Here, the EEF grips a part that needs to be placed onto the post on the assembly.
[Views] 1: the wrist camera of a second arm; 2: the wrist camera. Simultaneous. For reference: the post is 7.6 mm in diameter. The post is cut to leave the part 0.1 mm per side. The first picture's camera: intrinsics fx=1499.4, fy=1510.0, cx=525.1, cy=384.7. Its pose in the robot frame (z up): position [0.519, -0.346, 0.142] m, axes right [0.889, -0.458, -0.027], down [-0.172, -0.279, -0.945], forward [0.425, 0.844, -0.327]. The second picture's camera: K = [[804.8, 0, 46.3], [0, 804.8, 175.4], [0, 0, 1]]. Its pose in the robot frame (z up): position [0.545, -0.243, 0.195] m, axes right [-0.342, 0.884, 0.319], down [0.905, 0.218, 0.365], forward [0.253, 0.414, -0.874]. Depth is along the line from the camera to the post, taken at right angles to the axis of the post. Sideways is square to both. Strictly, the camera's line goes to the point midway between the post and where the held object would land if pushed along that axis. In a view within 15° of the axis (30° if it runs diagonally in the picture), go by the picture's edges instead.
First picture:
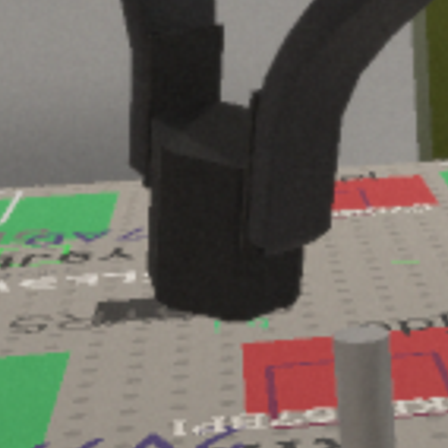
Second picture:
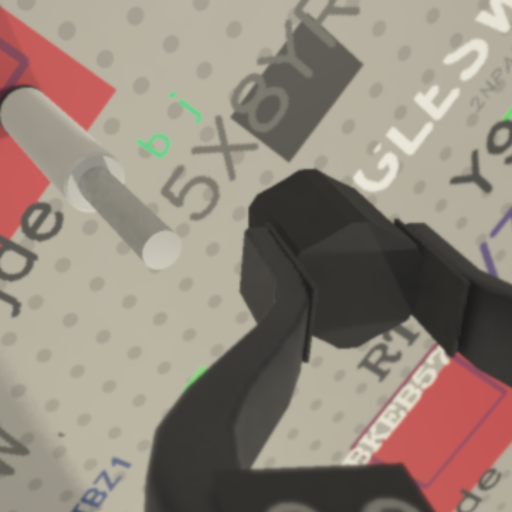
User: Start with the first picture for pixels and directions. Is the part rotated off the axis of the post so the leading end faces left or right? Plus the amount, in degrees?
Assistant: Left, 9°
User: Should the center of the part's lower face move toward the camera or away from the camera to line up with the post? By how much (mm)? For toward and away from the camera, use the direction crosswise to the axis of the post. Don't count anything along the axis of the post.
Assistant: Toward, 19 mm
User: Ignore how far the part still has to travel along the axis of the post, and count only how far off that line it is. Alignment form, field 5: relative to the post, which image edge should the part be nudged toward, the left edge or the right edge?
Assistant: Right edge
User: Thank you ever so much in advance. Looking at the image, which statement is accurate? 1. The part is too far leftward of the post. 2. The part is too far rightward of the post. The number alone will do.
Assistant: 1
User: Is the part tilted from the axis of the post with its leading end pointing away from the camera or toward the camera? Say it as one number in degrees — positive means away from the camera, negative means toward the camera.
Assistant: 14
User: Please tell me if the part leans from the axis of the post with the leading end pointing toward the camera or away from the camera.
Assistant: Away
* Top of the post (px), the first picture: [360, 334]
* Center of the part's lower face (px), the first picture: [223, 284]
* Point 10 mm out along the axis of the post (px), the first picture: [356, 260]
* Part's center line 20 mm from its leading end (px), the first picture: [232, 154]
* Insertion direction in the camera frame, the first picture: [0.03, 0.94, 0.33]
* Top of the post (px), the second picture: [162, 250]
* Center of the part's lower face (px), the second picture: [302, 225]
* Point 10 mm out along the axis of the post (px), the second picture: [189, 277]
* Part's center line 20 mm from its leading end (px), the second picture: [346, 278]
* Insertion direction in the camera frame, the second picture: [-0.32, -0.37, 0.87]
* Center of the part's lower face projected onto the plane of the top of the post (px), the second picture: [292, 218]
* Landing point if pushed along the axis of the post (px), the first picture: [225, 305]
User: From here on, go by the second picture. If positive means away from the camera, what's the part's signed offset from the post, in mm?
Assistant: +18 mm
